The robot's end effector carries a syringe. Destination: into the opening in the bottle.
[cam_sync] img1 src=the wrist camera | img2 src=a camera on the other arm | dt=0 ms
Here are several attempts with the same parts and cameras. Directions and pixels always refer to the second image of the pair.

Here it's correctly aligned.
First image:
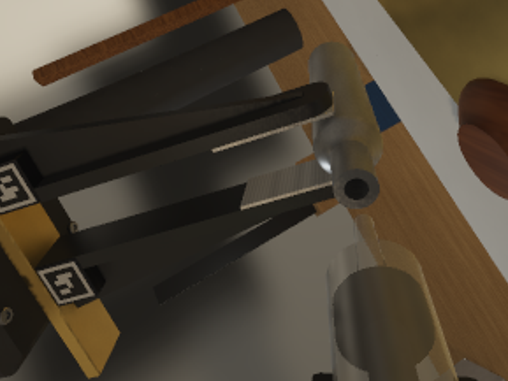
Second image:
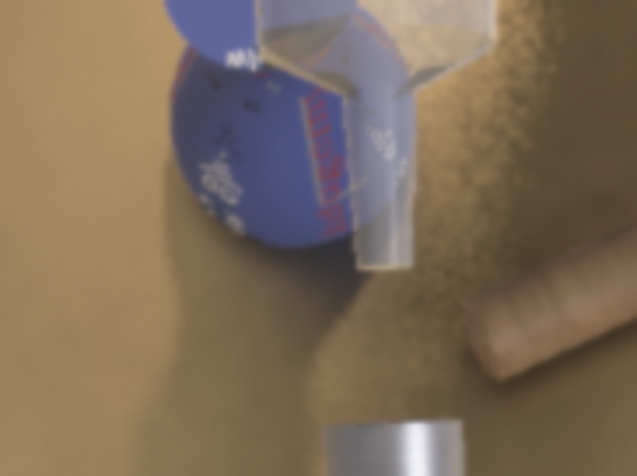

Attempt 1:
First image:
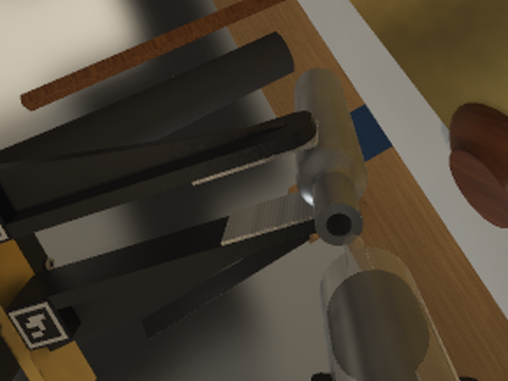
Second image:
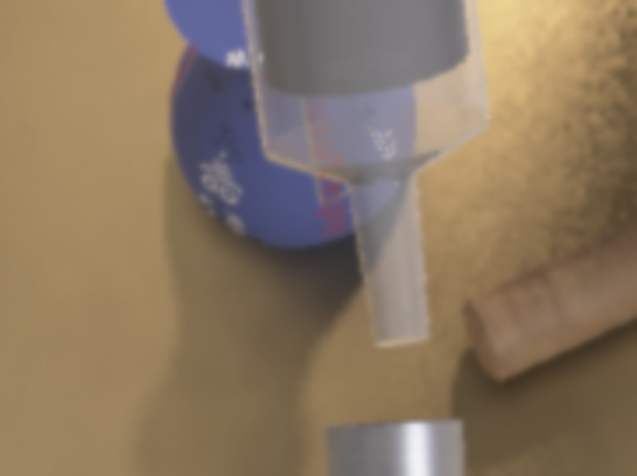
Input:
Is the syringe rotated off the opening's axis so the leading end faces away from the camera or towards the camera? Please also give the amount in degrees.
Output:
towards, 4.5 deg
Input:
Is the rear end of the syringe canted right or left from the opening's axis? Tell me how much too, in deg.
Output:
left, 5.3 deg
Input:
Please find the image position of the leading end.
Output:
[402, 341]

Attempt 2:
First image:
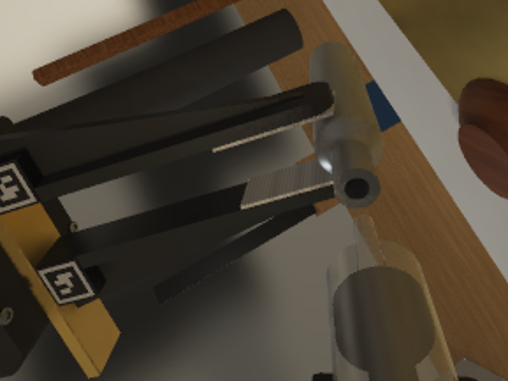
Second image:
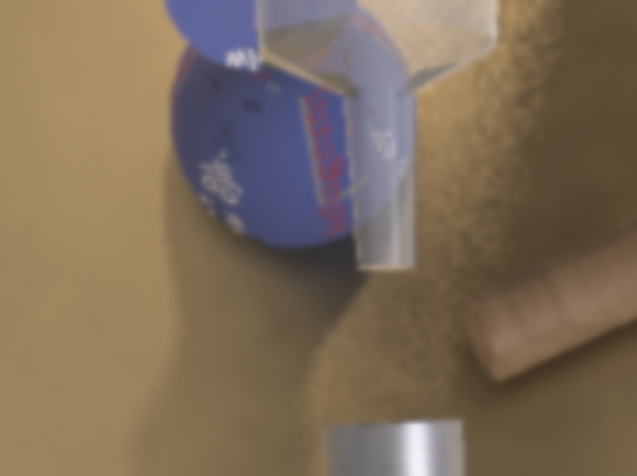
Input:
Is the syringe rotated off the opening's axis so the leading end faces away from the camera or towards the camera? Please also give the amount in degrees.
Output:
0.0 deg
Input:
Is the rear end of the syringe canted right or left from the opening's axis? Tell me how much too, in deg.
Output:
0.0 deg
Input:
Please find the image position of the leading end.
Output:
[386, 267]
